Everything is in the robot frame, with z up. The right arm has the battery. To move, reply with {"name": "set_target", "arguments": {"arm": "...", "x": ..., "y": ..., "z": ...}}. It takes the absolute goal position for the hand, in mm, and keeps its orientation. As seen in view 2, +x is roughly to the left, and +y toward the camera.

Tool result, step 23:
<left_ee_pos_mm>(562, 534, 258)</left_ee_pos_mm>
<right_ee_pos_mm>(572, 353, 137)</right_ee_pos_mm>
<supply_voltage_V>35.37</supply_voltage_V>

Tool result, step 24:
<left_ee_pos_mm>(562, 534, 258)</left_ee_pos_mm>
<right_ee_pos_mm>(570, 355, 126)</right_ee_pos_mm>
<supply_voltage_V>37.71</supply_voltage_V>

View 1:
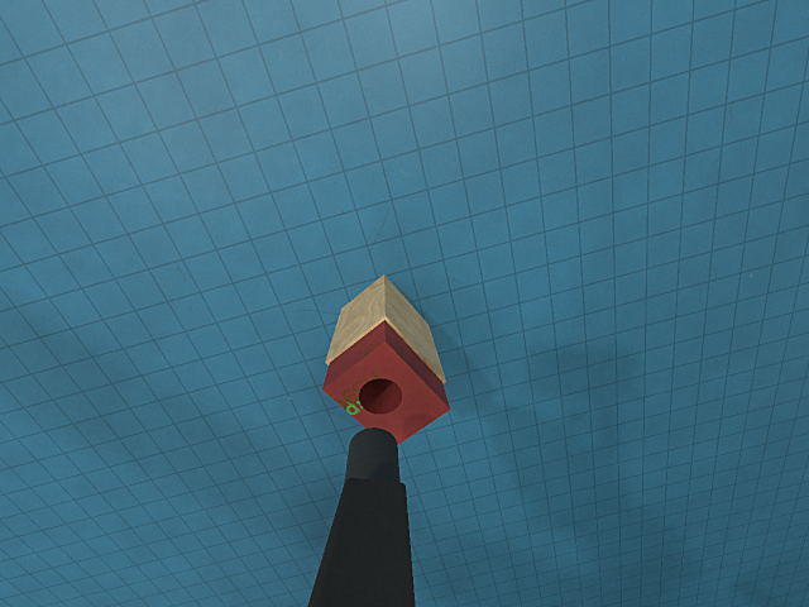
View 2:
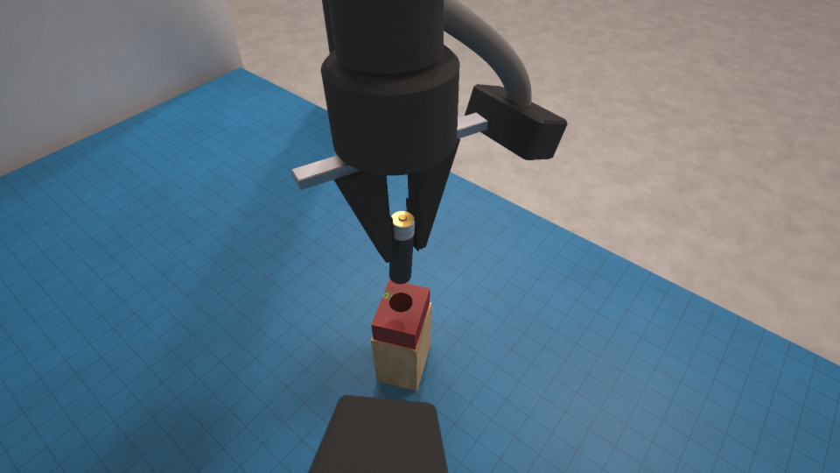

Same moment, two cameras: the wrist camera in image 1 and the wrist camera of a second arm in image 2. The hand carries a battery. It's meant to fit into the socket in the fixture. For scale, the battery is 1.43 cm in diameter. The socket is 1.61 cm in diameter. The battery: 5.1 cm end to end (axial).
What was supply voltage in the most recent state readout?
37.71 V
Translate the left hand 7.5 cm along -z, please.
{"name": "set_target", "arguments": {"arm": "left", "x": 562, "y": 534, "z": 183}}
